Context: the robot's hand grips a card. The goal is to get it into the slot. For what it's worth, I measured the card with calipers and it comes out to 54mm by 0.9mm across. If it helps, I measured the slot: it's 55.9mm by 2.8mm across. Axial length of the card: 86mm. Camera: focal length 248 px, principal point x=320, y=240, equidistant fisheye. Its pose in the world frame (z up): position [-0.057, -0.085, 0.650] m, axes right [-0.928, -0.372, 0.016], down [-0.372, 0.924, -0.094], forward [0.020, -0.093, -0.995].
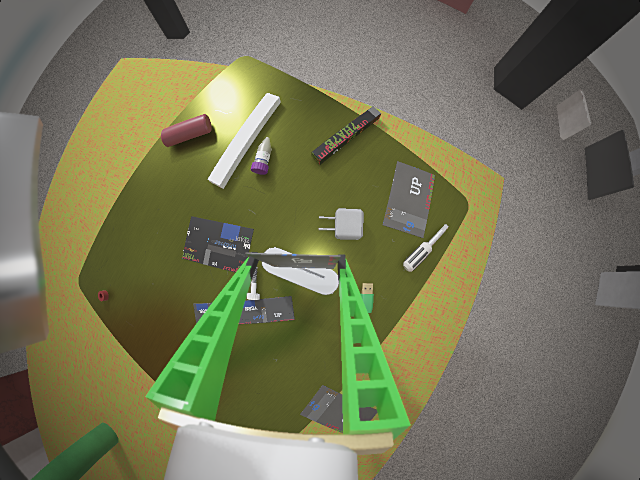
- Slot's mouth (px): x=298, y=267
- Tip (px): x=303, y=267
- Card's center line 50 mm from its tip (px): x=298, y=261
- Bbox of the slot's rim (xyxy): [271, 255, 325, 279]
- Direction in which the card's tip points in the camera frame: [0.01, 0.19, 0.98]

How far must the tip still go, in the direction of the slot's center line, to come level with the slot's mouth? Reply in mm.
Can't tell exactly from nearly end-on: probably 7 to 32 mm. A side view would settle it.
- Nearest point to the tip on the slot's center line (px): x=296, y=267
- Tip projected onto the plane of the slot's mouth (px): x=304, y=267

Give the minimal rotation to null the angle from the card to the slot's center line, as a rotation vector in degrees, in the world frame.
[-5, -4, 0]

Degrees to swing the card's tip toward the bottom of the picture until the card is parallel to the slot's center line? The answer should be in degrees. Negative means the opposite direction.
-6

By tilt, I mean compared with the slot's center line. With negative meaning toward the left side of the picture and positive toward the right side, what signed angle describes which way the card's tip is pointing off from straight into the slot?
+2°

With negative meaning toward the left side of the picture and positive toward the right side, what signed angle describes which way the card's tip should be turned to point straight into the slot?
-2°

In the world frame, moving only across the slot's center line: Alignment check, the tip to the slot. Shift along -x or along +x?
+x

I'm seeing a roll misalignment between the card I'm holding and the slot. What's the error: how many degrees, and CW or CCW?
20° CCW

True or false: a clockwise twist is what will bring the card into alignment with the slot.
True

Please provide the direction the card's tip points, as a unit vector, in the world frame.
[-0.06, 0.08, -0.99]

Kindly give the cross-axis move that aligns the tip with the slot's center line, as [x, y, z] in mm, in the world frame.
[5.6, 2.5, 0.0]
